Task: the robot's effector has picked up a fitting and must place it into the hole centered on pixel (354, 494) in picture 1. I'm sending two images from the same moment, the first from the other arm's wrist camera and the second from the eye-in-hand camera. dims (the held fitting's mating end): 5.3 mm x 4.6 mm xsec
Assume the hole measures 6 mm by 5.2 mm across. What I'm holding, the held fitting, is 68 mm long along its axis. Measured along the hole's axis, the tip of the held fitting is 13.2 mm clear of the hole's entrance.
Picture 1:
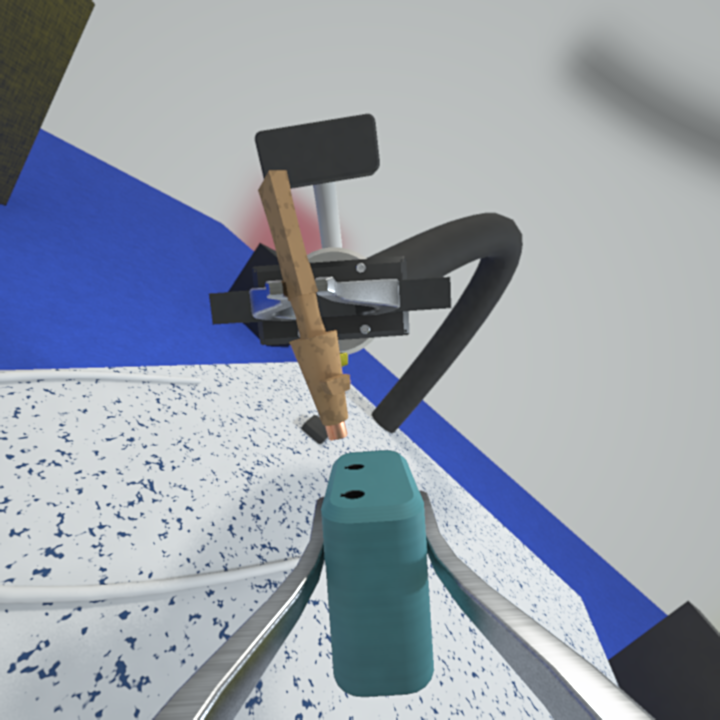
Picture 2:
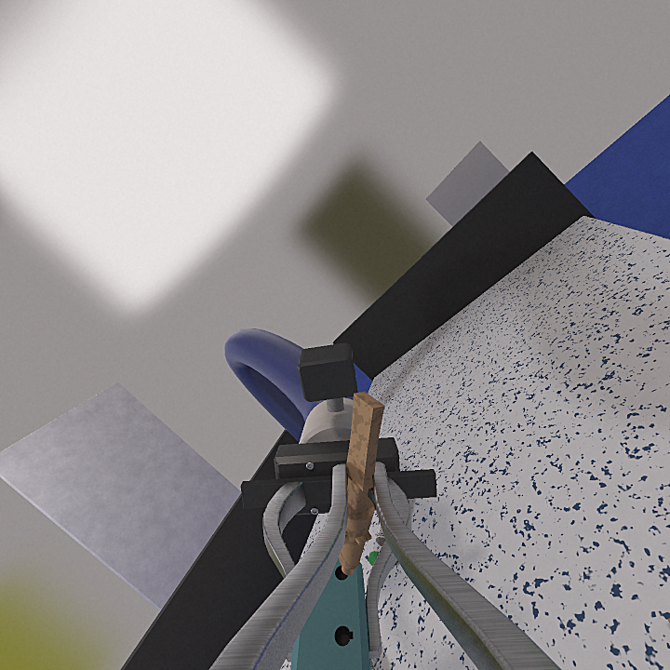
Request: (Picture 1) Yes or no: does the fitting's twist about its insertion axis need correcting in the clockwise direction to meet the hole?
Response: Yes
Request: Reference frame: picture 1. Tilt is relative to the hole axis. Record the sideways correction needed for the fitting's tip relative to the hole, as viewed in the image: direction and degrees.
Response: Left, 10°
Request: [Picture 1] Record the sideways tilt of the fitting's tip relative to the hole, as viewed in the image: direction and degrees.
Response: Right, 10°
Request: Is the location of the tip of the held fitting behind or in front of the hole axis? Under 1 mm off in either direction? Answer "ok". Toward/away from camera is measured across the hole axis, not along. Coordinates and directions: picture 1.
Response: Behind
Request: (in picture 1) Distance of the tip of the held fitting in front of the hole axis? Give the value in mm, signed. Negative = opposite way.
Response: -7.3
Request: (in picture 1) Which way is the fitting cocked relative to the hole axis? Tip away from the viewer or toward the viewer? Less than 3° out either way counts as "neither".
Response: Away
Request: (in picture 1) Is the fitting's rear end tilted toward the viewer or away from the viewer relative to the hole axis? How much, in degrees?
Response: Toward, 6°
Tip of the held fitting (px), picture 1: (339,436)
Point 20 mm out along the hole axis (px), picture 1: (348,416)
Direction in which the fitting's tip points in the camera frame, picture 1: [0.24, 0.96, 0.14]
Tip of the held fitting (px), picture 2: (347,569)
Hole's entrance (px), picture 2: (341,572)
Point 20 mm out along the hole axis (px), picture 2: (337,537)
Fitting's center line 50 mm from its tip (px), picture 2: (362,449)
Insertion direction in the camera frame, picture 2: [0.09, 0.93, 0.36]
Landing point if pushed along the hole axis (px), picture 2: (350,592)
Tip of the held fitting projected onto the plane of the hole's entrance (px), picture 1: (343,484)
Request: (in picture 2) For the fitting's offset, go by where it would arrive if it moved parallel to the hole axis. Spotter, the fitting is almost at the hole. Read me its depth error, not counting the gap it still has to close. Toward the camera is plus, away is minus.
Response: +7.4 mm
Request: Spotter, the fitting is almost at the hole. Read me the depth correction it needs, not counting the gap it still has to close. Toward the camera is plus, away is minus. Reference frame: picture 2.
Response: -7.4 mm
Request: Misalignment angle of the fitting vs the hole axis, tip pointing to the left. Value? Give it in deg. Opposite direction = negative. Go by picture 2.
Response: 11
